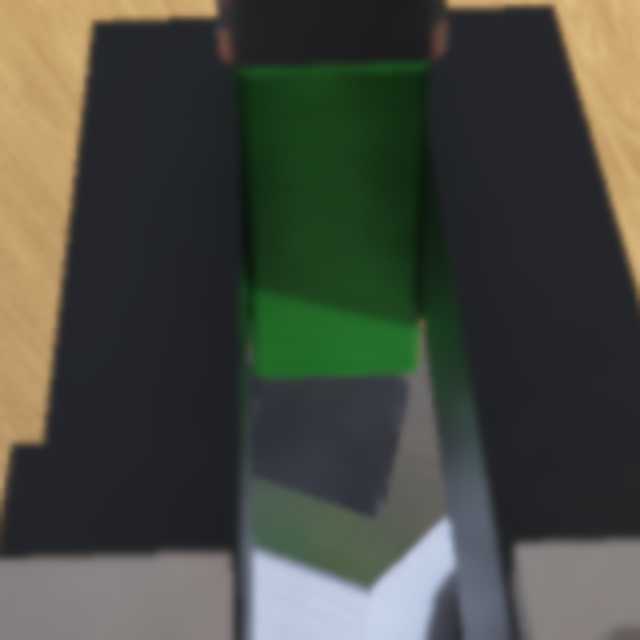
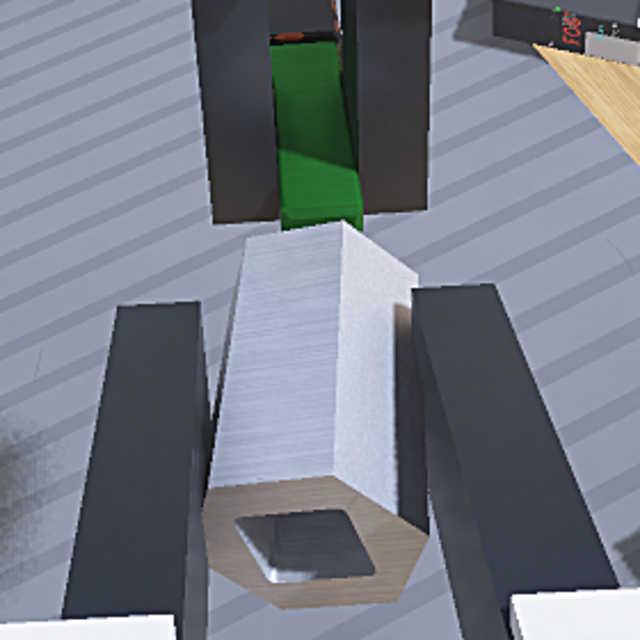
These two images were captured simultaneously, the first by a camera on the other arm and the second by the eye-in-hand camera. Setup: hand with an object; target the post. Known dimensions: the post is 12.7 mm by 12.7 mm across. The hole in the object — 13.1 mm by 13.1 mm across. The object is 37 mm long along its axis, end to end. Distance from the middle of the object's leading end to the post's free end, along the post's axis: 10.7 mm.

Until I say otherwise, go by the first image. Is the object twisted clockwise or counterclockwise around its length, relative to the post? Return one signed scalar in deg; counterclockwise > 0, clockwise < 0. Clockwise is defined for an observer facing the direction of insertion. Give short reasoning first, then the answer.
Across its leading end, its midline runs from [163, 367] to [480, 476]
Matched to the post, that would run from [155, 410] to [480, 430]
So it's rolled about 17° counterclockwise
So: 17
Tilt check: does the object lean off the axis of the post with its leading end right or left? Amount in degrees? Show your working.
Leading end at [318, 420]
20 mm back along its center line: [288, 586]
If it were straight, that would be at [321, 545]
The difference has a component of 33.0 px left
At about 11.64 px/mm, that's 33.0 / 11.64 = 2.8 mm
Its back end leans asin(2.8 / 20) = 8° that way, so its leading end points right
So: Right, 8 degrees
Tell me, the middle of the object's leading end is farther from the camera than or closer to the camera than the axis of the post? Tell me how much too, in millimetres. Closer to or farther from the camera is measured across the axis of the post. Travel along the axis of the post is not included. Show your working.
The first image: leading end at [318, 420], post at [331, 305]
The second image: leading end at [321, 288], post at [323, 237]
Let g be the gap along the axis, d the offset away from the first image's camera, and s the offset to the right in the first image
s ≈ -1.2 mm
In the first image it looks 8.3 mm out along the axis: 0.52 g - 0.86 d - 0.01 s = 8.3
In the second image it looks 7.0 mm out along the axis: 0.83 g + 0.56 d + 0.01 s = 7.0
Solving: g = 10.6 mm, d = -3.2 mm
So: Closer, 3.2 mm
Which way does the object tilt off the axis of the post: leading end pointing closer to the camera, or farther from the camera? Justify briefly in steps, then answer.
Leading end at [318, 420]
20 mm back along its center line: [288, 586]
If it were straight, that would be at [321, 545]
The difference has a component of 44.4 px closer to the camera
At about 12.65 px/mm, that's 44.4 / 12.65 = 3.5 mm
Its back end leans asin(3.5 / 20) = 10° that way, so its leading end points farther from the camera
So: Farther
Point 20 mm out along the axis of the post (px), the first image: [333, 441]
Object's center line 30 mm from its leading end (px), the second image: [309, 489]
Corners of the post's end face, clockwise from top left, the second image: [288, 219], [358, 214], [356, 254], [290, 259]
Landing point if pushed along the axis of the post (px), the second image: [314, 225]
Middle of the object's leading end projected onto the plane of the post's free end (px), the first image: [316, 345]
